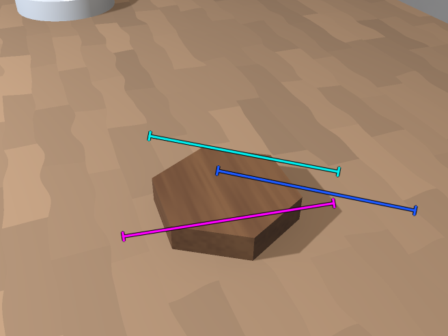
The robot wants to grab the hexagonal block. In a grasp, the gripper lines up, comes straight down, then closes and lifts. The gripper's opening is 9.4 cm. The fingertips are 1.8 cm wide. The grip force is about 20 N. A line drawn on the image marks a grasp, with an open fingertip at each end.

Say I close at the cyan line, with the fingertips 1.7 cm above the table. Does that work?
No
